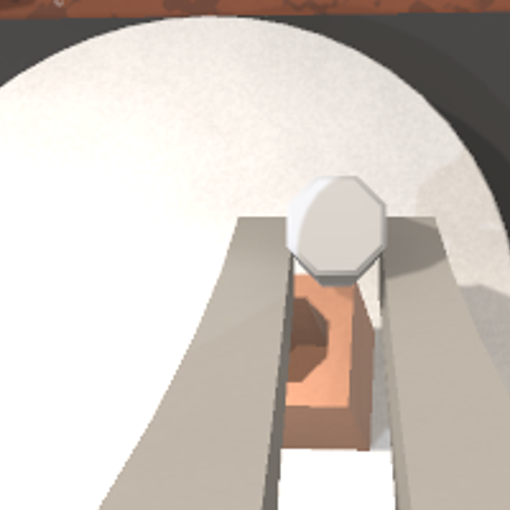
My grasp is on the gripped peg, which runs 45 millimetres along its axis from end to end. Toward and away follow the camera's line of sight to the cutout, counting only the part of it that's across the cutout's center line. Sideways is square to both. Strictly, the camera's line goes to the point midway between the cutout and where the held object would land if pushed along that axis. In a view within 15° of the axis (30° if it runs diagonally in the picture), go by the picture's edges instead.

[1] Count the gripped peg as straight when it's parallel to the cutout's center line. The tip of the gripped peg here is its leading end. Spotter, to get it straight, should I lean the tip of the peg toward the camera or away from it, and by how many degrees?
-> Toward the camera, 18°
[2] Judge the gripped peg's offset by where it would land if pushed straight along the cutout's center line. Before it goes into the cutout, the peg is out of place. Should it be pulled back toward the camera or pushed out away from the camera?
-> Pulled back
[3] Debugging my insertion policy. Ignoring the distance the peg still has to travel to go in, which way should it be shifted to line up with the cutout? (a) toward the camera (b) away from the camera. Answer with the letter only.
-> a
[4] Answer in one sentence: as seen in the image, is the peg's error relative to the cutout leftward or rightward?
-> Its error is rightward.
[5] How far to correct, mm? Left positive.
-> 10.0 mm
